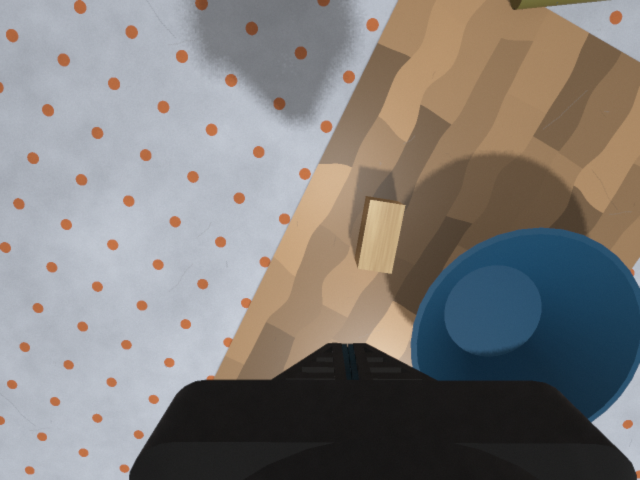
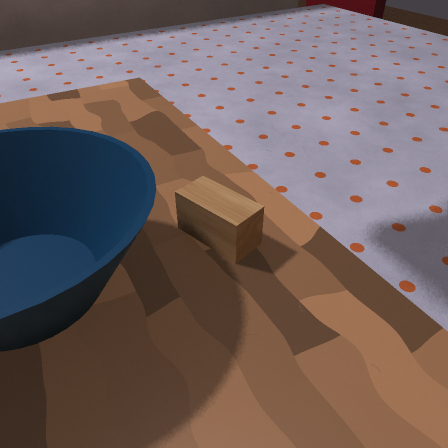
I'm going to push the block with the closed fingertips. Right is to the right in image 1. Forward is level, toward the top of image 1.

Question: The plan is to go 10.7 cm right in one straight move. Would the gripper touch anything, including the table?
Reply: No
